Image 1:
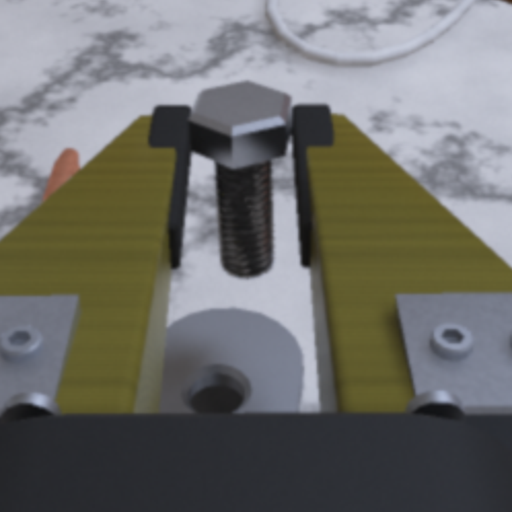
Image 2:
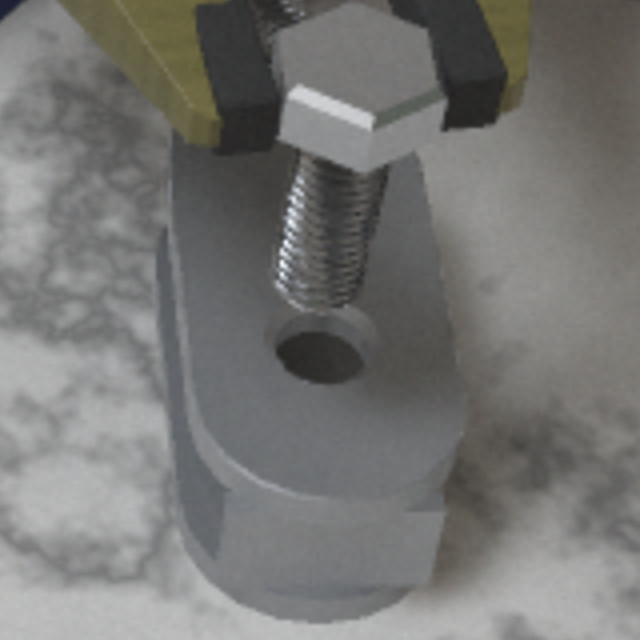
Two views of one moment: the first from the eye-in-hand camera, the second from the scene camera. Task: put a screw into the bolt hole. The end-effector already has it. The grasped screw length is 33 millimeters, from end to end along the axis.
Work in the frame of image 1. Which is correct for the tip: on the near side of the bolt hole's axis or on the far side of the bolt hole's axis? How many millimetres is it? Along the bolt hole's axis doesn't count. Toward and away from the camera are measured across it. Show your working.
Image 1: tip at (247, 263), bolt hole at (216, 390)
Image 2: tip at (315, 280), bolt hole at (322, 340)
Let g be the gap along the axis, d the offset away from image 1's camera, and s the offset to the right in image 1
s ≈ 6.3 mm
In image 1 it looks 22.1 mm out along the axis: 0.67 g + 0.74 d - 0.02 s = 22.1
In image 2 it looks 6.2 mm out along the axis: 0.67 g - 0.68 d - 0.3 s = 6.2
Solving: g = 22.2 mm, d = 10.0 mm
Answer: Far side, 10.0 mm
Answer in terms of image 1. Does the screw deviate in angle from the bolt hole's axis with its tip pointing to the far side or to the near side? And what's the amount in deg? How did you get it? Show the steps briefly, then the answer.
If it were straight, the screw would be seen about 50° from end-on
It's seen about 52° from end-on
Its rear end leans 52 - 50 = 2° to the far side, so its tip points to the near side
Answer: Near side, 2 deg
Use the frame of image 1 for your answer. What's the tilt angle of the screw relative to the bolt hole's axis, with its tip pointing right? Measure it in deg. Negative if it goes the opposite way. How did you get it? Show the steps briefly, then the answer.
Tip at (247, 263)
30 mm back along its center line: (241, 118)
If it were straight, that would be at (245, 120)
The difference has a component of 4.6 px left
At about 6.17 px/mm, that's 4.6 / 6.17 = 0.7 mm
Its rear end leans asin(0.7 / 30) = 1° that way, so its tip points right
Answer: 1
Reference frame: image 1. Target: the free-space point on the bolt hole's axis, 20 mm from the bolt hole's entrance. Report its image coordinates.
(212, 310)
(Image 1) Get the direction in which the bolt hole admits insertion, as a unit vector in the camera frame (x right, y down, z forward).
[0.01, 0.82, 0.58]
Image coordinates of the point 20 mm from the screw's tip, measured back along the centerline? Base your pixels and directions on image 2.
(343, 148)
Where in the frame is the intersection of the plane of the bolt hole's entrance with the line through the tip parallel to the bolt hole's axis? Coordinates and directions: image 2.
(293, 414)
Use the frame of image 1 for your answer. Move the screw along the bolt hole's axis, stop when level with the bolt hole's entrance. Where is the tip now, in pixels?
(248, 350)
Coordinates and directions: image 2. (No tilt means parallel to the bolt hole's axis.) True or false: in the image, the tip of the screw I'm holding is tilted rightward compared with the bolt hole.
False
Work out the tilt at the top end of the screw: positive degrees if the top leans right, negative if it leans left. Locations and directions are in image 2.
+2°
